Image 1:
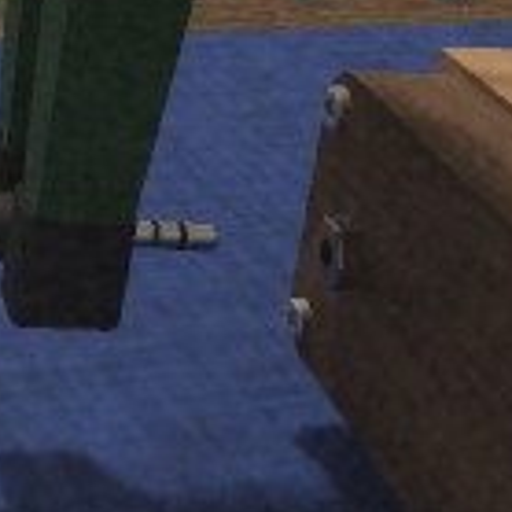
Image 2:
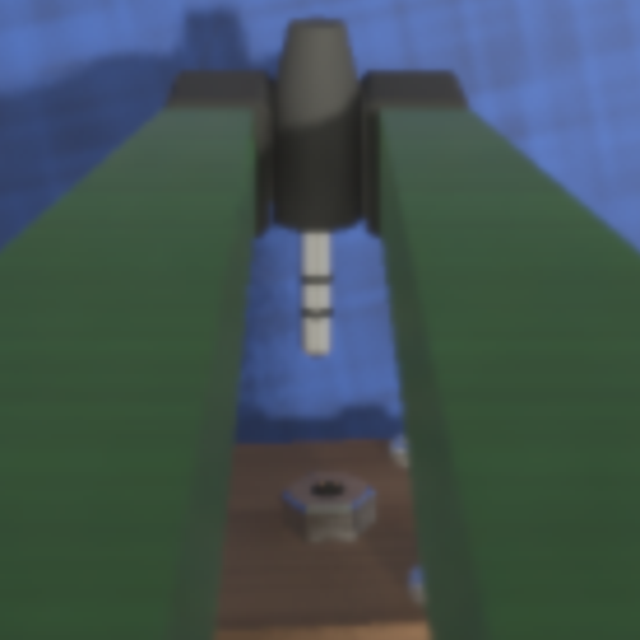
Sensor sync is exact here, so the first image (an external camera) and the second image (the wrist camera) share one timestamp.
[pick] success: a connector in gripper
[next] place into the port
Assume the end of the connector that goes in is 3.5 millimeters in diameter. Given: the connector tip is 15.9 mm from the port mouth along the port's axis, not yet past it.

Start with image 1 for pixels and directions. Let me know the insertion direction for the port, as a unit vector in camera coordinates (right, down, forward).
[0.98, 0.02, 0.22]

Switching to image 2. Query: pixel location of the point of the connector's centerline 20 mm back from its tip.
(316, 162)

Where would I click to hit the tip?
(316, 352)

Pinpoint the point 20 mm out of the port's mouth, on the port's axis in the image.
(320, 306)

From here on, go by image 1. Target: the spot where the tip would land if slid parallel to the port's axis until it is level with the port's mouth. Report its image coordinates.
(330, 238)

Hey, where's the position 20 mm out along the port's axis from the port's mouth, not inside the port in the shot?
(180, 252)

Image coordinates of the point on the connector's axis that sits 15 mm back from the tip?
(101, 232)

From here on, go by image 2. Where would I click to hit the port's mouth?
(327, 490)

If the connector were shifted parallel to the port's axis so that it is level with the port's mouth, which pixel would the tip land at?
(322, 499)

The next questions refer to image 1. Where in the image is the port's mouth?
(325, 252)

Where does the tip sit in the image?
(214, 238)

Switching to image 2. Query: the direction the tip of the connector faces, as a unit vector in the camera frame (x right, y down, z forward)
[0.00, 0.98, 0.19]

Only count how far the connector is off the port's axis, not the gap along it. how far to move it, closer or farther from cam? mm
farther, 2.2 mm

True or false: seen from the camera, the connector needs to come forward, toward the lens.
False

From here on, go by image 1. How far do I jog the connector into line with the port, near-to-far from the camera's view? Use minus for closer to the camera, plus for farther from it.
+1.5 mm

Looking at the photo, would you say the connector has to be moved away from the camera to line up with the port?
Yes

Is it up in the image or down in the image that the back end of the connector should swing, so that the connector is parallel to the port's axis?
Down
